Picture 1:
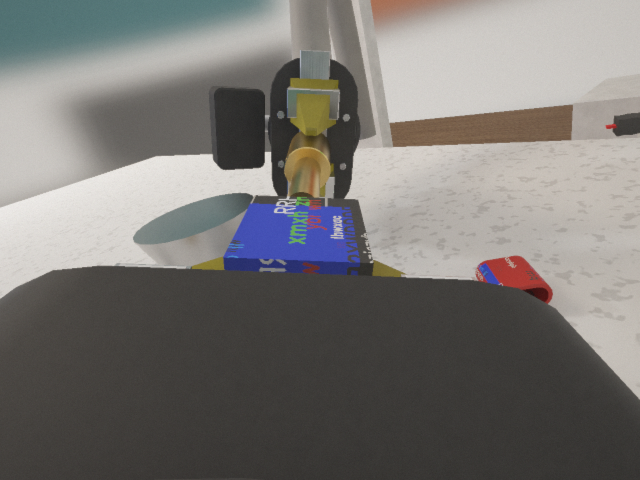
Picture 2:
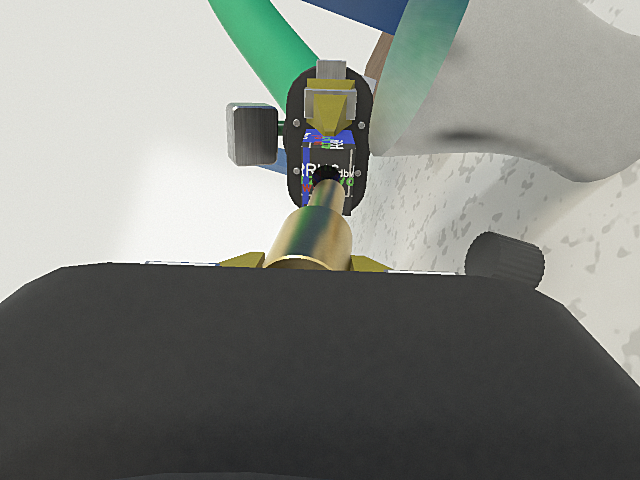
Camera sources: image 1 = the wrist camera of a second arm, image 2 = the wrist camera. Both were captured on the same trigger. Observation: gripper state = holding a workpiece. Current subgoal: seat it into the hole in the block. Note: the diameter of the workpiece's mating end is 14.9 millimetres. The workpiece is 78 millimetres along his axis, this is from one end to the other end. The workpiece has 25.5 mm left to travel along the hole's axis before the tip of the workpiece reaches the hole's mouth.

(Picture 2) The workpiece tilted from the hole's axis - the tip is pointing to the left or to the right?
Right
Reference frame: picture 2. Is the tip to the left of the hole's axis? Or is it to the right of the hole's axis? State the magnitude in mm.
Right, 1.4 mm
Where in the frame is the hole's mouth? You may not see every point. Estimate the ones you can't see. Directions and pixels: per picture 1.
(300, 228)
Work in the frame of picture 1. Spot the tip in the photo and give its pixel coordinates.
(302, 207)
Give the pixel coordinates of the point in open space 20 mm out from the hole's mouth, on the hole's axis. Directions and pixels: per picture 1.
(303, 209)
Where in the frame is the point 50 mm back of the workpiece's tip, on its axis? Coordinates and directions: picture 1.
(307, 166)
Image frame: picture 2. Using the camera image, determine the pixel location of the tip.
(329, 194)
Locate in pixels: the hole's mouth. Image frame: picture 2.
(326, 179)
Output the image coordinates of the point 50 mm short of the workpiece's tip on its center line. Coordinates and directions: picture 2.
(313, 247)
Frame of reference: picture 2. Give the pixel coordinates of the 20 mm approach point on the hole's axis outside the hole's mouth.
(326, 192)
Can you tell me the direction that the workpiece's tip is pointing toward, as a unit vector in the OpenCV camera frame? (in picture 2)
[0.12, -0.47, 0.88]
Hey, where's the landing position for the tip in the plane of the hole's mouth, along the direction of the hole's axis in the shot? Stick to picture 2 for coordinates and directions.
(328, 177)
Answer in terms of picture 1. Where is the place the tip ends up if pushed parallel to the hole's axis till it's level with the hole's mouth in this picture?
(298, 231)
